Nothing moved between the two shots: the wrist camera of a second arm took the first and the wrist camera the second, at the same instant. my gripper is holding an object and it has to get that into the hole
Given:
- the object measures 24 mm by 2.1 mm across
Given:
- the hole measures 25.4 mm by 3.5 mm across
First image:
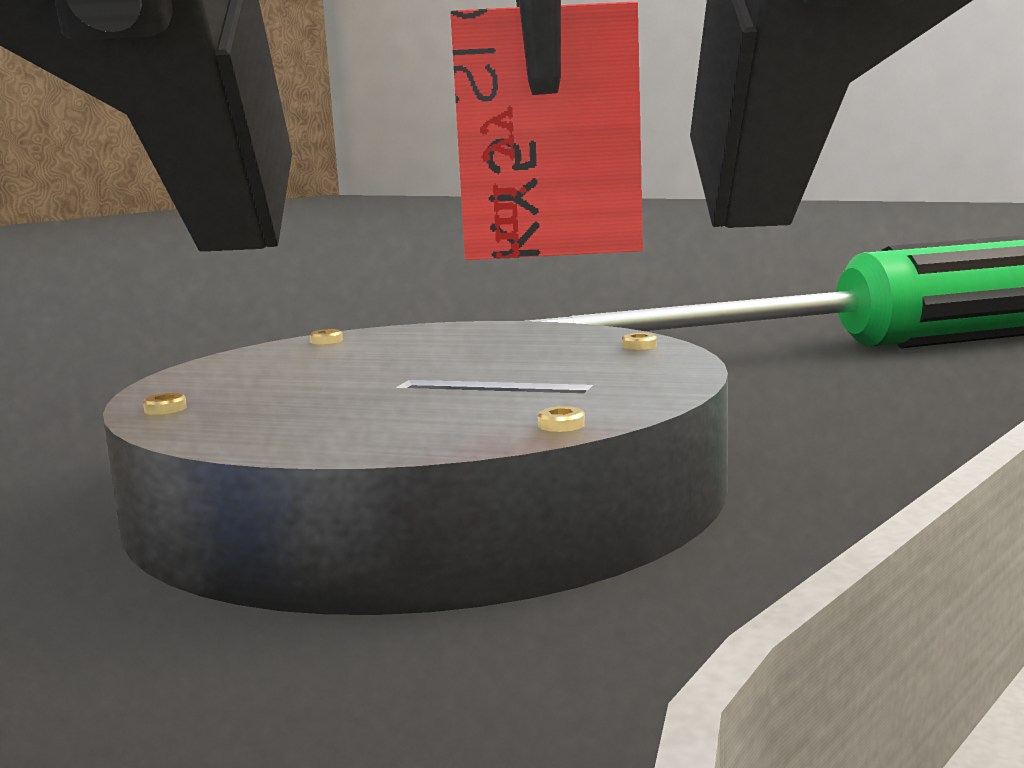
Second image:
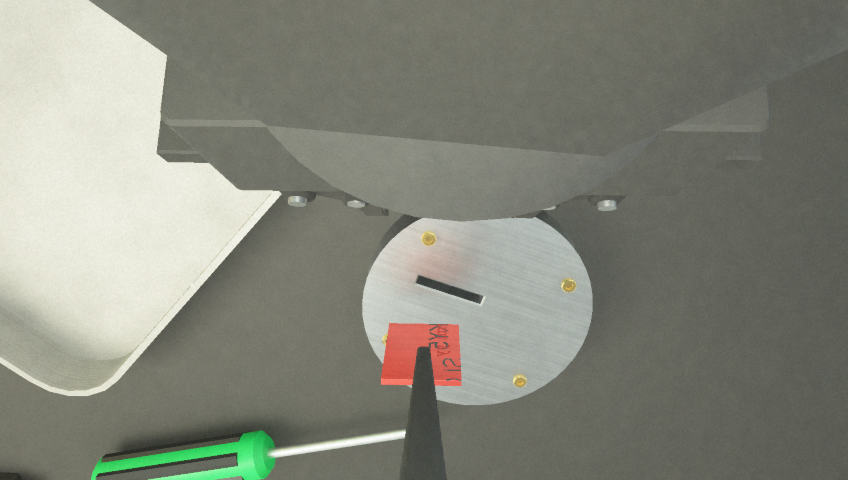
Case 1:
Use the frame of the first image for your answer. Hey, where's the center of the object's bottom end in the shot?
(553, 255)

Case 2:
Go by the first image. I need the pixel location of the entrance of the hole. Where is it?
(492, 386)

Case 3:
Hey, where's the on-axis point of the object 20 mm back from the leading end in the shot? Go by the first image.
(547, 102)

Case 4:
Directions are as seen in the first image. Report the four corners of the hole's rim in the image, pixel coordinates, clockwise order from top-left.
(401, 386), (411, 380), (587, 385), (581, 392)

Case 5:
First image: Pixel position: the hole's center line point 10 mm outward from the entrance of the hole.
(488, 312)

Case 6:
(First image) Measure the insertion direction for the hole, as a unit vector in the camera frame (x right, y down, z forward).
[0.05, 0.97, 0.23]

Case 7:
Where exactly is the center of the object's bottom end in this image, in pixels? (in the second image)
(423, 326)

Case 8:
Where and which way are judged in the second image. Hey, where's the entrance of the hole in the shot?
(449, 290)

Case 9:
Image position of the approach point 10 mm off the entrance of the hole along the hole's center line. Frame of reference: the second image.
(450, 304)

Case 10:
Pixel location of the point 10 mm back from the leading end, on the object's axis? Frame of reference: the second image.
(423, 342)

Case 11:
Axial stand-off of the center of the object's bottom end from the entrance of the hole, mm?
16.6 mm

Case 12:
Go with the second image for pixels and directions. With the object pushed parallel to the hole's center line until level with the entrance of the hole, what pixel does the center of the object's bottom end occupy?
(424, 302)

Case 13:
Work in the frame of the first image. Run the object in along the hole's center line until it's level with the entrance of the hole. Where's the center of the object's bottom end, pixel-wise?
(558, 374)

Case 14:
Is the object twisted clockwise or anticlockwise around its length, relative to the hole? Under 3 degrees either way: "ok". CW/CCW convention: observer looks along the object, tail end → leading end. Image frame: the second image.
anticlockwise

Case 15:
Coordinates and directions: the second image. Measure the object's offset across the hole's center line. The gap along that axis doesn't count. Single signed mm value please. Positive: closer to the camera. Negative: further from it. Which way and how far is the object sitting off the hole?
-5.1

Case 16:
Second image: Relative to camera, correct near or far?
Near

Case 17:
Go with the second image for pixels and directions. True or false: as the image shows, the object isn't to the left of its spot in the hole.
False

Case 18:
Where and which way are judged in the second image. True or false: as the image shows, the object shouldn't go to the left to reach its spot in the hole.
True

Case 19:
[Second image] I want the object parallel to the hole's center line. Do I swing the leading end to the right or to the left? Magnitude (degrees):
0 degrees
